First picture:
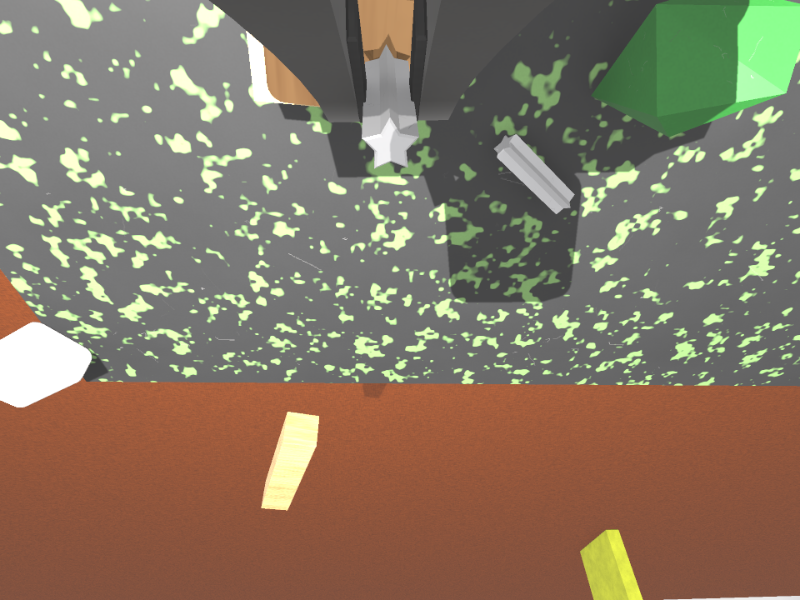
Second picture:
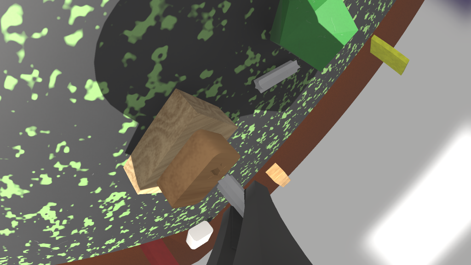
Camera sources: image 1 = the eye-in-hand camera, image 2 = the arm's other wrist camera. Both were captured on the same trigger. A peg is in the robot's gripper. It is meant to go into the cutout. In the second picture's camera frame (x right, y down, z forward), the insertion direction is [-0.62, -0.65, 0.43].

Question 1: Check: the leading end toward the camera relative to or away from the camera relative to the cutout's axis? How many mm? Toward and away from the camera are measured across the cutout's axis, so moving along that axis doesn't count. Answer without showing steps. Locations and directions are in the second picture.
toward, 0.6 mm
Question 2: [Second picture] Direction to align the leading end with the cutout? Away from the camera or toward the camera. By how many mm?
away, 0.6 mm
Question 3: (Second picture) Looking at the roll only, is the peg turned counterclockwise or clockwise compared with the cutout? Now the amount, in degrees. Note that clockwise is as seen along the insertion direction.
counterclockwise, 6.9°
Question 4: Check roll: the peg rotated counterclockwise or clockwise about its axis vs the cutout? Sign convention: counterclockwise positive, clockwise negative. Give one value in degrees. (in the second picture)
6.9
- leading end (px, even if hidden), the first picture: (386, 68)
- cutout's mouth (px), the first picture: (386, 62)
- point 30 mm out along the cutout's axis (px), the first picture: (388, 111)
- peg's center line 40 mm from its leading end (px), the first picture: (390, 145)
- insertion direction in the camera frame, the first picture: [-0.04, -0.72, 0.69]
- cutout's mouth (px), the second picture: (217, 171)
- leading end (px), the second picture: (223, 179)
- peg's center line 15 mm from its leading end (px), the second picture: (241, 200)
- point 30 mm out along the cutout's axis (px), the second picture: (252, 212)
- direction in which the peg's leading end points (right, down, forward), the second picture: [-0.62, -0.65, 0.43]
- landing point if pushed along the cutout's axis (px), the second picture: (216, 171)
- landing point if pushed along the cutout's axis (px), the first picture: (386, 59)
